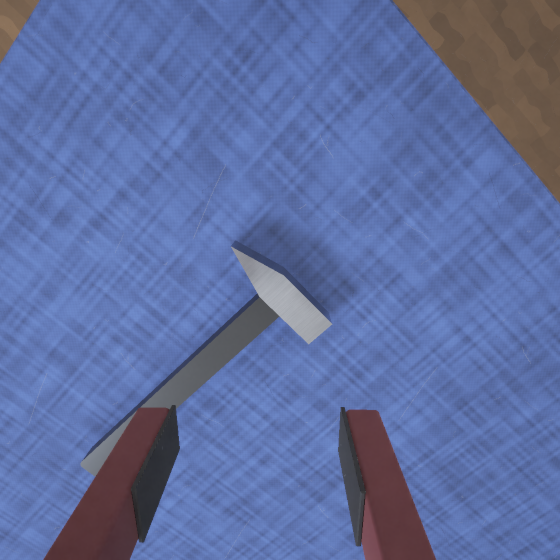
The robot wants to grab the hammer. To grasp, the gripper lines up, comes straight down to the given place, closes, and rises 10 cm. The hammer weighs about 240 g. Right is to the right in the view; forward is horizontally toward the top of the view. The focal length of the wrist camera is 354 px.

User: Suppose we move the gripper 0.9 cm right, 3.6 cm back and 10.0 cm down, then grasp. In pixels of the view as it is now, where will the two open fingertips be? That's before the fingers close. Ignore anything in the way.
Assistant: [237, 372] and [328, 373]

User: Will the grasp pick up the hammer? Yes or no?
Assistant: No

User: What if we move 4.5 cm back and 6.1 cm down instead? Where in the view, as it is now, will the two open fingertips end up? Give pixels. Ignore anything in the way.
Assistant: [214, 420] and [320, 421]

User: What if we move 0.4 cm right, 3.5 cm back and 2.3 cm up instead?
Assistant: [177, 551] and [353, 554]

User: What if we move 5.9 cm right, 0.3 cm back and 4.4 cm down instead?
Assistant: [316, 374] and [441, 375]

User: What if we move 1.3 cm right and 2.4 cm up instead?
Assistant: [197, 476] and [389, 478]
